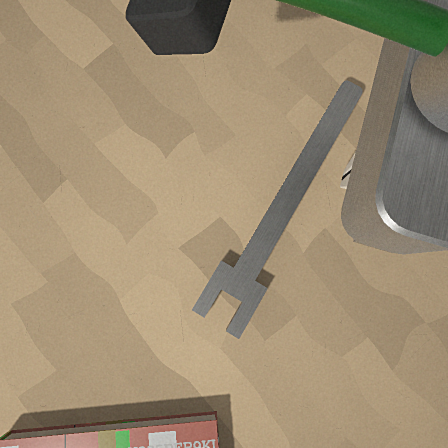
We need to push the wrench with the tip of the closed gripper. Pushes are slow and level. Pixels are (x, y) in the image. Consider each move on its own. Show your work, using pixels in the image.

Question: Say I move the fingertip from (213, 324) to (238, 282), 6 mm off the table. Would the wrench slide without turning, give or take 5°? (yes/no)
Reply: Center of mass: (281, 210)
Looking along the push, its line passes 1 mm left of the center of mass.
That leaves almost no lever to turn it.
Answer: yes

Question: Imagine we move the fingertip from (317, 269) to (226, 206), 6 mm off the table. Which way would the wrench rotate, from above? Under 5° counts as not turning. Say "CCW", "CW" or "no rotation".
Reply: Center of mass: (281, 210)
Looking along the push, its line passes 23 mm left of the center of mass.
Pushing on the left turns it clockwise.
Answer: CW

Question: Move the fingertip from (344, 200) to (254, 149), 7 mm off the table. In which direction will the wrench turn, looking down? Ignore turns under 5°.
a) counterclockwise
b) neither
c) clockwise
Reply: Center of mass: (281, 210)
Looking along the push, its line passes 34 mm right of the center of mass.
Pushing on the right turns it counterclockwise.
Answer: a

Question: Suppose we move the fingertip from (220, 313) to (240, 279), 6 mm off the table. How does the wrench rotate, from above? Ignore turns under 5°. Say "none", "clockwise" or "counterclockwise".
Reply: Center of mass: (281, 210)
The line of the push goes through the center of mass.
That leaves almost no lever to turn it.
Answer: none

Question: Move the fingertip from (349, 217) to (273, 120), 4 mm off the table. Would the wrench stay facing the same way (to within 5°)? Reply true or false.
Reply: Center of mass: (281, 210)
Looking along the push, its line passes 42 mm right of the center of mass.
Pushing on the right turns it counterclockwise.
Answer: false

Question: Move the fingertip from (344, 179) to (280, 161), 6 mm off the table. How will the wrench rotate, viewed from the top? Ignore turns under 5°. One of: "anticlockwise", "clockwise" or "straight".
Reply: Center of mass: (281, 210)
Looking along the push, its line passes 40 mm right of the center of mass.
Pushing on the right turns it counterclockwise.
Answer: anticlockwise

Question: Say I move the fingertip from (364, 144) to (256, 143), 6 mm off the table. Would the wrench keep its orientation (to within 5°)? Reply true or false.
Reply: Center of mass: (281, 210)
Looking along the push, its line passes 57 mm right of the center of mass.
Pushing on the right turns it counterclockwise.
Answer: false
